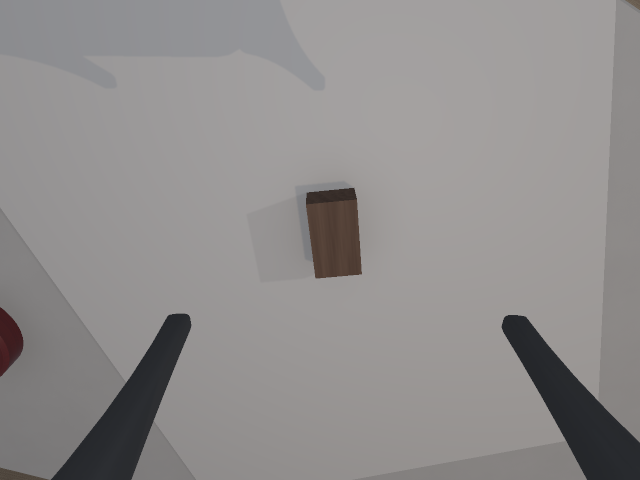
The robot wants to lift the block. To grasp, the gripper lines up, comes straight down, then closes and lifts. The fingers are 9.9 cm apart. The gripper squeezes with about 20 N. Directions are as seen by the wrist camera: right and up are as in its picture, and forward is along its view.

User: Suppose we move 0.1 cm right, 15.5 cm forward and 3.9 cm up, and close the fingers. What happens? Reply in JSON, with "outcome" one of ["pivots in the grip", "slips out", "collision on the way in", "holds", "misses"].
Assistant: {"outcome": "holds"}
